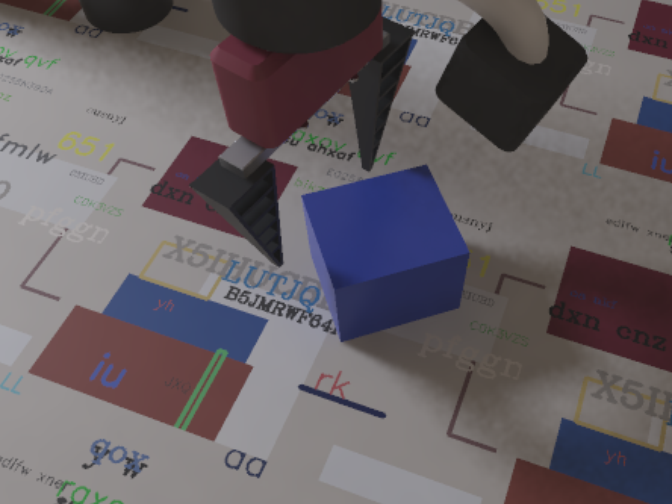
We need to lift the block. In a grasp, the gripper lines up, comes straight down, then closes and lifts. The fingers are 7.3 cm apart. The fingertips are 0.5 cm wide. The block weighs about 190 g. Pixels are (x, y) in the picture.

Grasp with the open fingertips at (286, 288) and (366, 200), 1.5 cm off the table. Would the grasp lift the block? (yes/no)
no
